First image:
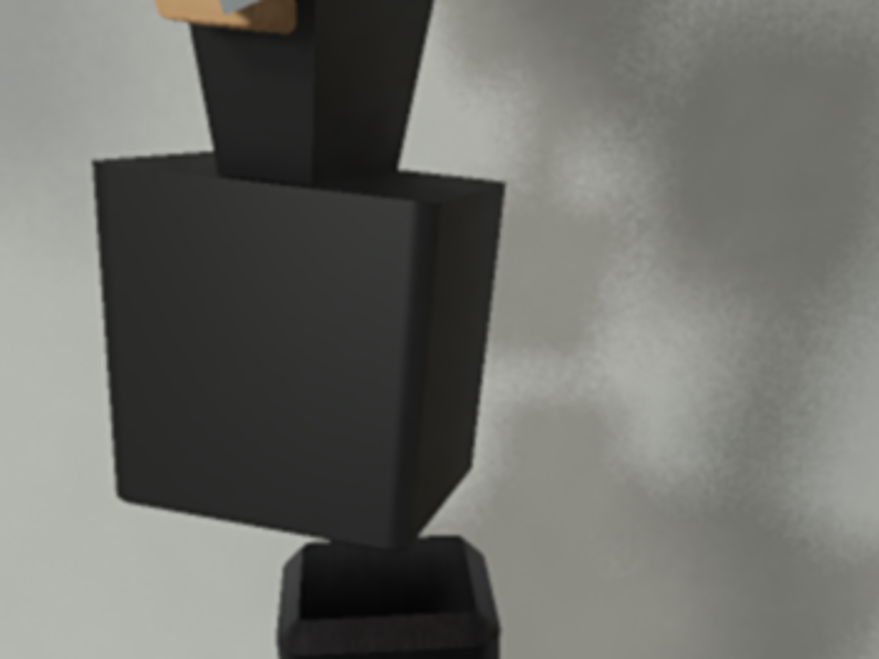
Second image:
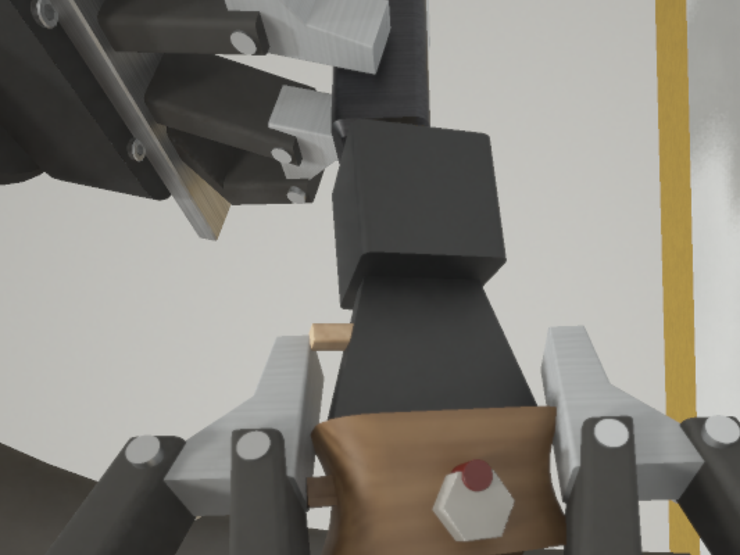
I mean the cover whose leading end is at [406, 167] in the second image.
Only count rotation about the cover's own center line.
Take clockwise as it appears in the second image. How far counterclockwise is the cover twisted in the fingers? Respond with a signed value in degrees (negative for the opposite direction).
-19

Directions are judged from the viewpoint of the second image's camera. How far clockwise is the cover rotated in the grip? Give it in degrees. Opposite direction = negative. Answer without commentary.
+19
